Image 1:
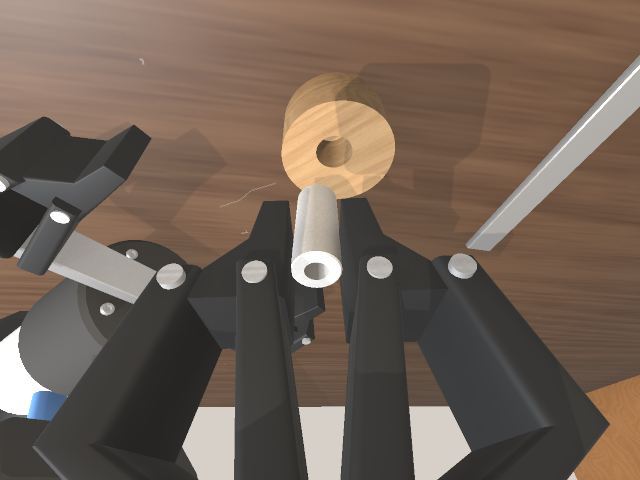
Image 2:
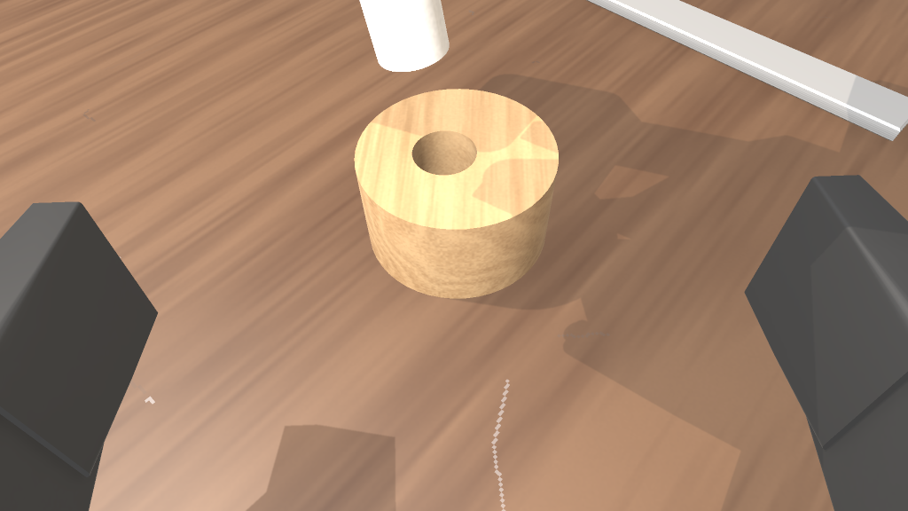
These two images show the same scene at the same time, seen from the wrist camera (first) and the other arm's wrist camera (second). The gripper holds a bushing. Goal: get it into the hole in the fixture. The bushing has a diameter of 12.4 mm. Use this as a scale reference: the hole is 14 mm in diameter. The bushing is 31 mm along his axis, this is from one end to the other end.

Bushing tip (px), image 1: (317, 201)
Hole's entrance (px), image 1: (334, 152)
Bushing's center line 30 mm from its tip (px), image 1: (316, 268)
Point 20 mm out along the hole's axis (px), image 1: (338, 185)
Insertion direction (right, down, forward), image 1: [-0.03, -0.75, 0.67]
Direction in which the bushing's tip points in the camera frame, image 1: [0.00, -0.62, 0.78]
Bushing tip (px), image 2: (413, 51)
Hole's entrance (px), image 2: (444, 152)
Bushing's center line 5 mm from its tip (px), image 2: (406, 23)
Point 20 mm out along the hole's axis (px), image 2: (441, 71)
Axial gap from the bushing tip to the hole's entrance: 28.1 mm
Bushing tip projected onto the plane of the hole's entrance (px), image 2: (423, 171)
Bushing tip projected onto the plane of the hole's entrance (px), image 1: (315, 151)

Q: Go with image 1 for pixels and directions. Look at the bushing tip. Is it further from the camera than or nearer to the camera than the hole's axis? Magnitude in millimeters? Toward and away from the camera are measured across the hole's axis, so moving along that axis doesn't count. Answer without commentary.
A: Nearer, 1.0 mm

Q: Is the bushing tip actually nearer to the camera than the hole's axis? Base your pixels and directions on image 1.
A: Yes

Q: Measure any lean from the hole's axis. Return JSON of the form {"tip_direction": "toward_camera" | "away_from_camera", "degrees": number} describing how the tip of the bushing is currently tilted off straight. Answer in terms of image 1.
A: {"tip_direction": "away_from_camera", "degrees": 10}

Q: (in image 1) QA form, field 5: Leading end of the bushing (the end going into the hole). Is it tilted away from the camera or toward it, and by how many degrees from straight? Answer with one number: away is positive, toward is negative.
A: 10°

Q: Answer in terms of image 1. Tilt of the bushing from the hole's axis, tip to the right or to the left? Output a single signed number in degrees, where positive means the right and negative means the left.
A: +1
